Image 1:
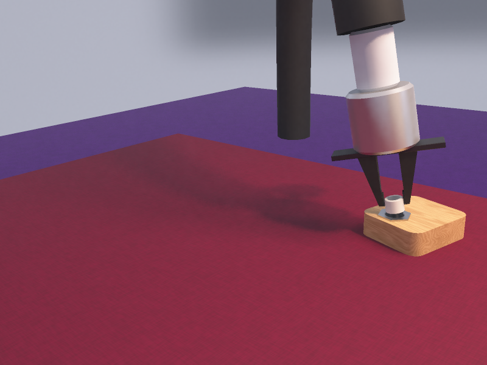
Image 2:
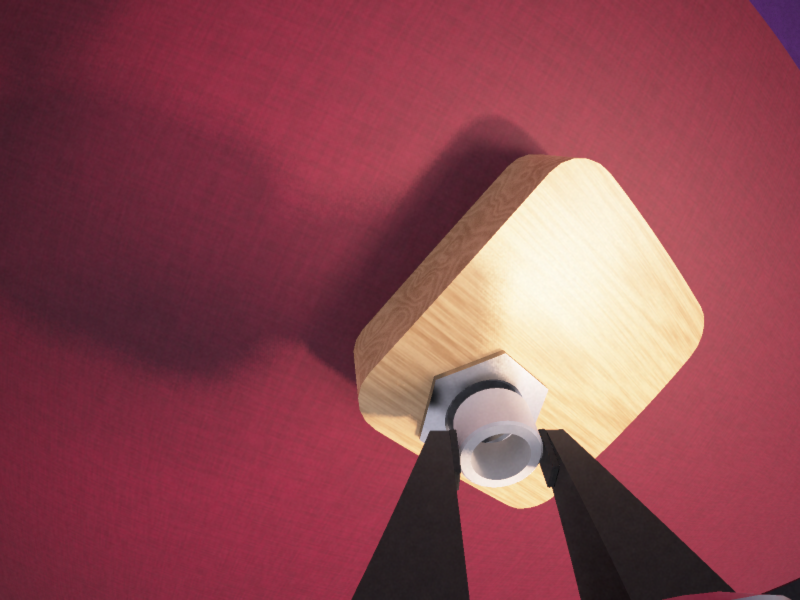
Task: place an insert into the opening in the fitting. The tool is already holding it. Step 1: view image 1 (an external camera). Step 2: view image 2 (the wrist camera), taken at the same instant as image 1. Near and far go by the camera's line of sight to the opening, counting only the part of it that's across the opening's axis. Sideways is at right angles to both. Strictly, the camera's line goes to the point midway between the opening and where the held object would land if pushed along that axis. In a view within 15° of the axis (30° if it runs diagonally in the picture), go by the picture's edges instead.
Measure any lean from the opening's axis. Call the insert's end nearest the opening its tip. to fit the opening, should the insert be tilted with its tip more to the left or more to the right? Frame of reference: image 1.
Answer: left

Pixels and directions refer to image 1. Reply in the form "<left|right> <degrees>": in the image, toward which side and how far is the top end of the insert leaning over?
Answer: left 10

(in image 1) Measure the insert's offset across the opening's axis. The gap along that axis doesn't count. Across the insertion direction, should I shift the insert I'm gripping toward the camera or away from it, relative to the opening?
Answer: I should shift it toward the camera.

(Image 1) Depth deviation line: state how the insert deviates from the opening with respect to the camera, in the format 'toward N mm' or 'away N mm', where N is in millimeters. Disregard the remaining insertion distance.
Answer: away 0.7 mm

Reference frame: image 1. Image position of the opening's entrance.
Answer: (394, 213)

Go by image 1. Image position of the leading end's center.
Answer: (395, 210)

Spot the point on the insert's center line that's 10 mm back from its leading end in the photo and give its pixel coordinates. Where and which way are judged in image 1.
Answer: (394, 202)

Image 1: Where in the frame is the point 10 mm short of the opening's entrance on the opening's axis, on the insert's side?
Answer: (395, 205)

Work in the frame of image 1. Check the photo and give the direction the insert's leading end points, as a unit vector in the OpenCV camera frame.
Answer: [0.21, 0.94, 0.26]

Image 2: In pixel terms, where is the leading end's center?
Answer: (492, 421)

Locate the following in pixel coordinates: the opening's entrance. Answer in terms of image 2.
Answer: (485, 415)

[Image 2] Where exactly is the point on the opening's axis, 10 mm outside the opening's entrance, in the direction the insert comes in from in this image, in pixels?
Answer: (497, 437)

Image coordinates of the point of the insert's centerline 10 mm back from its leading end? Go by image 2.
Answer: (498, 445)

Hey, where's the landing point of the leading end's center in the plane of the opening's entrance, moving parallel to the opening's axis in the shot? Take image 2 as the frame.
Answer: (487, 413)

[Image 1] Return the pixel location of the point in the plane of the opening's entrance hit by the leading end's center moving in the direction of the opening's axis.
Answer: (395, 213)
